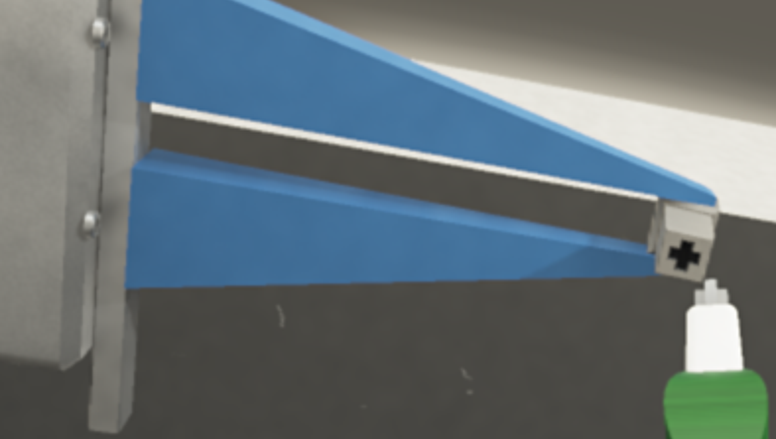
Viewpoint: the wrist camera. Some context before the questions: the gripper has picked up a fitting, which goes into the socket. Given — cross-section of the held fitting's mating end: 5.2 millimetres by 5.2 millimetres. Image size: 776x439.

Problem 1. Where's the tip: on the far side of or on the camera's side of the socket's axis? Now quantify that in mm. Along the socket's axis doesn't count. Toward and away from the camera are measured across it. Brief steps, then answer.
Tip at (711, 294), socket at (684, 256)
Gap along the axis ≈ 26.1 mm
Pushed straight in, it lands at (706, 250)
Its miss has a component of 3.8 px towards the camera
Scale that way ≈ 5.19 px/mm
Offset = 3.8 / 5.19 = 0.7 mm
Answer: 0.7 mm to the camera's side

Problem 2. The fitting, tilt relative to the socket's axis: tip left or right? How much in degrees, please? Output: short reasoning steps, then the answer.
Tip at (711, 294)
50 mm back along its center line: (716, 420)
If it were straight, that would be at (724, 420)
The difference has a component of 8.4 px left
At about 8.06 px/mm, that's 8.4 / 8.06 = 1.0 mm
Its tail end leans asin(1.0 / 50) = 1° that way, so its tip points right
Answer: 1° right

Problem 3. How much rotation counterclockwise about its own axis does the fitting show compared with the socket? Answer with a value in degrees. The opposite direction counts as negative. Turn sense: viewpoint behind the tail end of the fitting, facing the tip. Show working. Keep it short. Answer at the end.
Across its tip, its midline runs from (695, 295) to (727, 293)
Matched to the socket, that would run from (695, 291) to (726, 298)
So it's rolled about 16° counterclockwise
Answer: 16

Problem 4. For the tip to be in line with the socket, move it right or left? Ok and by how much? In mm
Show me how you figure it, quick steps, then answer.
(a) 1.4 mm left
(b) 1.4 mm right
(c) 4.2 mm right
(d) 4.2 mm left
Tip at (711, 294), socket at (684, 256)
Gap along the axis ≈ 26.1 mm
Pushed straight in, it lands at (706, 250)
Its miss has a component of 22.4 px right
Scale that way ≈ 5.38 px/mm
Offset = 22.4 / 5.38 = 4.2 mm
Answer: d

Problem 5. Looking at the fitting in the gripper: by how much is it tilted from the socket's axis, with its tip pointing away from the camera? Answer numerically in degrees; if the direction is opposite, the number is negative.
0
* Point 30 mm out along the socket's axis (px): (686, 308)
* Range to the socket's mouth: 21.5 cm
